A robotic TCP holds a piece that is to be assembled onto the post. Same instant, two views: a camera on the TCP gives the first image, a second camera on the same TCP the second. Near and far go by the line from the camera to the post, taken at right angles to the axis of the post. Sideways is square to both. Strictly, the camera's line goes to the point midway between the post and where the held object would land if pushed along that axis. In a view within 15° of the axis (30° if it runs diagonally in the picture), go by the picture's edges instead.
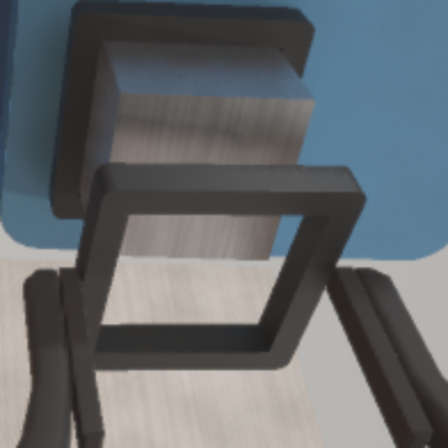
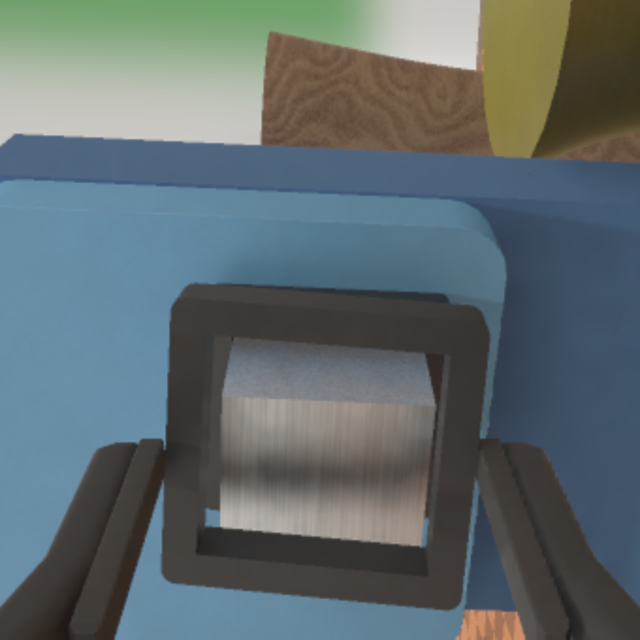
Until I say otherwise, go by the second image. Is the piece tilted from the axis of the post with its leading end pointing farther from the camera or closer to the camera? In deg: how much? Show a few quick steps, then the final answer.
Leading end at [322, 433]
10 mm back along its center line: [316, 483]
If it were straight, that would be at [322, 496]
The difference has a component of 12.9 px closer to the camera
At about 8.96 px/mm, that's 12.9 / 8.96 = 1.4 mm
Its back end leans asin(1.4 / 10) = 8° that way, so its leading end points farther from the camera
Answer: Farther, 8 deg

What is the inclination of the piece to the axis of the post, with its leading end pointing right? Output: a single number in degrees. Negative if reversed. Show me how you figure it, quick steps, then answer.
Leading end at [322, 433]
10 mm back along its center line: [316, 483]
If it were straight, that would be at [322, 496]
The difference has a component of 6.0 px left
At about 10.75 px/mm, that's 6.0 / 10.75 = 0.6 mm
Its back end leans asin(0.6 / 10) = 3° that way, so its leading end points right
Answer: +3

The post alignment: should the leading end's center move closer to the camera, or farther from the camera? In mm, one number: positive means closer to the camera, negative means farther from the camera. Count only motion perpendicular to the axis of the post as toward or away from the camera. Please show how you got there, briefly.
The second image: leading end at [322, 433], post at [323, 490]
The first image: leading end at [194, 259], post at [199, 181]
Let g be the gap along the axis, d the offset away from the second image's camera, and s the offset to the right in the second image
s ≈ -0.2 mm
In the second image it looks -5.6 mm out along the axis: 0.61 g + 0.79 d = -5.6
In the first image it looks 8.8 mm out along the axis: 0.55 g - 0.74 d - 0.39 s = 8.8
Solving: g = 3.1 mm, d = -9.5 mm
Answer: -9.5

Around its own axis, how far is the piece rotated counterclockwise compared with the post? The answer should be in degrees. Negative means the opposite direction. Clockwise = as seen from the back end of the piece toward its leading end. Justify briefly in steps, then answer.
Across its leading end, its midline runs from [176, 420] to [470, 447]
Matched to the post, that would run from [176, 422] to [470, 445]
So it's rolled about 1° clockwise
Answer: -1

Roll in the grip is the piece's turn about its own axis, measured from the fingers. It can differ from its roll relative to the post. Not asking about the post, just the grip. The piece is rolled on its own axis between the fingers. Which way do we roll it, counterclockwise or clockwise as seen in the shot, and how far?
Counterclockwise, 4°

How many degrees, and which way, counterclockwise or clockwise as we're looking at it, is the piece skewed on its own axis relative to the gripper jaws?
4 degrees clockwise
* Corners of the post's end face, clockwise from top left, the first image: [121, 92], [315, 100], [268, 261], [94, 255]
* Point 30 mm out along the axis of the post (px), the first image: [266, 336]
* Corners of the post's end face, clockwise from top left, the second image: [221, 396], [435, 405], [417, 577], [219, 568]
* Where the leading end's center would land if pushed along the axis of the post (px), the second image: [322, 416]
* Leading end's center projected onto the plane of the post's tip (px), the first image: [189, 245]
